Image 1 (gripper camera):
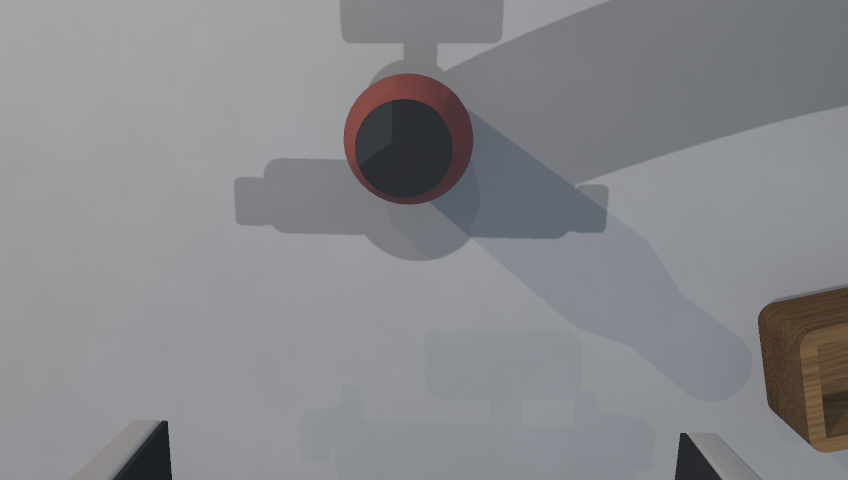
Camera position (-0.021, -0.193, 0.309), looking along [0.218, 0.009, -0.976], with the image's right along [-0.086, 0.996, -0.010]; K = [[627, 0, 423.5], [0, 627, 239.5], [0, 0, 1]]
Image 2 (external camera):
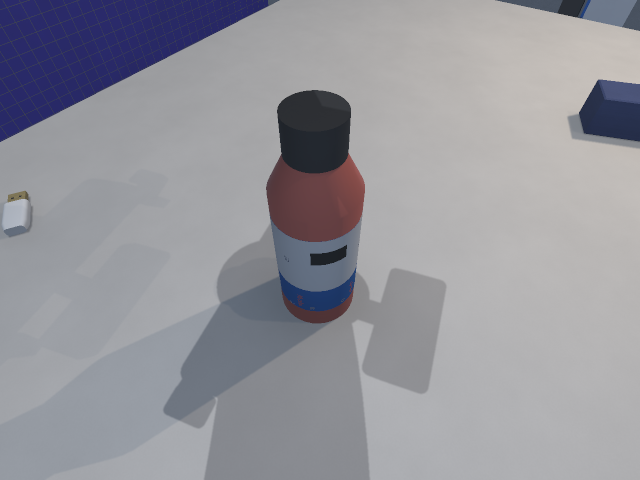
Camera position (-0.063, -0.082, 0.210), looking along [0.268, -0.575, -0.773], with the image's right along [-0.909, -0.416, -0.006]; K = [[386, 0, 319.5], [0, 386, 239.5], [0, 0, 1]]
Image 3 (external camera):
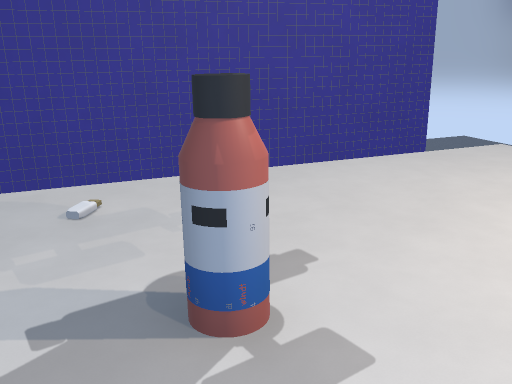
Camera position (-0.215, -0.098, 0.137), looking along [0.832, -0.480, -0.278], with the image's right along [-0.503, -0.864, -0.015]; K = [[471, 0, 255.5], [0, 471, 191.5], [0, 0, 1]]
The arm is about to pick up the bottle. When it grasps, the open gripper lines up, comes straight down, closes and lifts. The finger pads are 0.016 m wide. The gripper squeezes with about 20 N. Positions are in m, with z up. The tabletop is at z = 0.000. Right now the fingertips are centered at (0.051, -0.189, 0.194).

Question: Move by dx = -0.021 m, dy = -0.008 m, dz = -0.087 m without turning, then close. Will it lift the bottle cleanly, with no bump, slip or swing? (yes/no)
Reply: no
